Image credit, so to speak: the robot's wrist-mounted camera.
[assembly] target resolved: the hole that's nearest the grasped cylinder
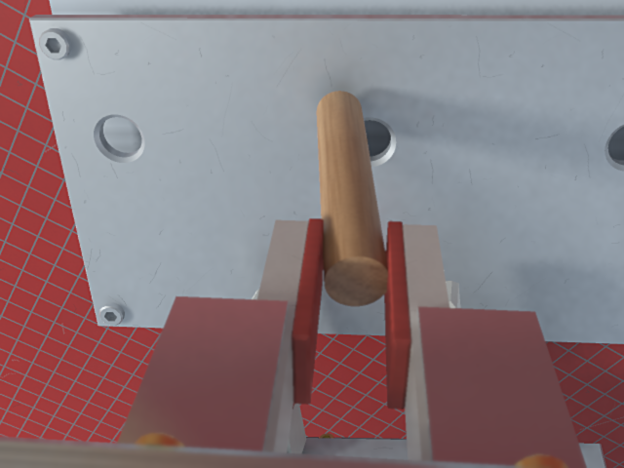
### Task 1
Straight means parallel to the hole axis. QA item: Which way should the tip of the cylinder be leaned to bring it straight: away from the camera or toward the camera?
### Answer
The tip should be leaned 6° away from the camera.

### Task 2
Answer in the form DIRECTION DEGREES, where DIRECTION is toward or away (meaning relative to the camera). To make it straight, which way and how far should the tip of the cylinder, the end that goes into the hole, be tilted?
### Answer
away 6

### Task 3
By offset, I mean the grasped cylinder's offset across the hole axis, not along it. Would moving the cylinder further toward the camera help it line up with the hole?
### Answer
No

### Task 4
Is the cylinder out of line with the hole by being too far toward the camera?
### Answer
Yes

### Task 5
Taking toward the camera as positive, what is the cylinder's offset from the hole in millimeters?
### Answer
9.1 mm

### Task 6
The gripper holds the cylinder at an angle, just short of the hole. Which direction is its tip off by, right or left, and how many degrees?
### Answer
Left, 5 degrees

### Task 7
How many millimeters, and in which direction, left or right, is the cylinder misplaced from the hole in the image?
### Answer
7.4 mm, left

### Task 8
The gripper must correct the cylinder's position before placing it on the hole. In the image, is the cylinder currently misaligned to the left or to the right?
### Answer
To the left

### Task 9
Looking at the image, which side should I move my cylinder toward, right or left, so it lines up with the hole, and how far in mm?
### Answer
Right, 7.4 mm
